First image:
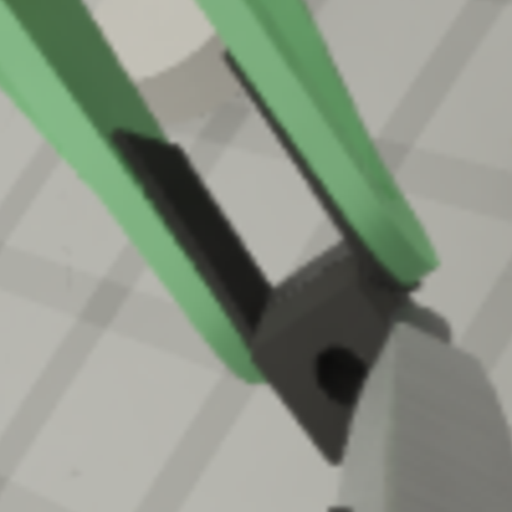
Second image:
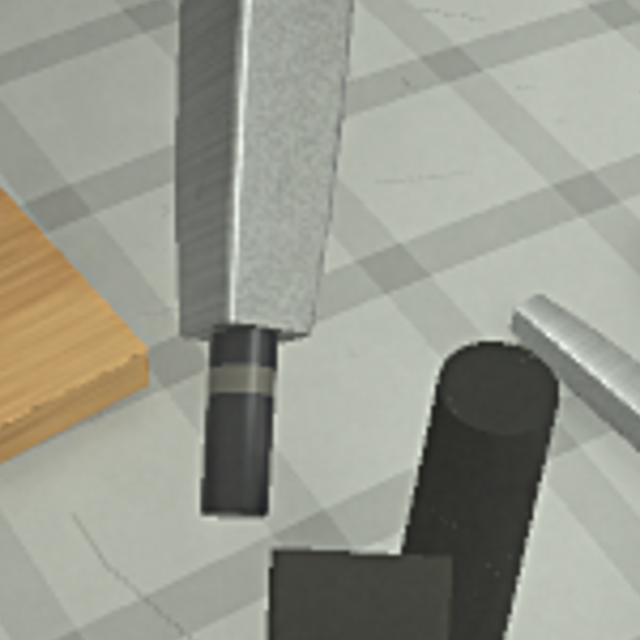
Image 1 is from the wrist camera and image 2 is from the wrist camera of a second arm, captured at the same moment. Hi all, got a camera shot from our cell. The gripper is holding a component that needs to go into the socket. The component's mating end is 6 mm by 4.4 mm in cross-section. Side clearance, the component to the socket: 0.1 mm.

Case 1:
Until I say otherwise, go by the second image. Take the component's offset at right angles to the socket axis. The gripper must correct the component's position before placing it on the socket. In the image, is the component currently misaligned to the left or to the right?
To the left
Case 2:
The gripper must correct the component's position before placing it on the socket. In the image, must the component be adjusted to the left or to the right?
To the right
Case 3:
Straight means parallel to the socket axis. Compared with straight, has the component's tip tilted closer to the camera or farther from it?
Closer to the camera.
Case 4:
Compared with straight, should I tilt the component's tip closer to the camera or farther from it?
Farther from the camera.
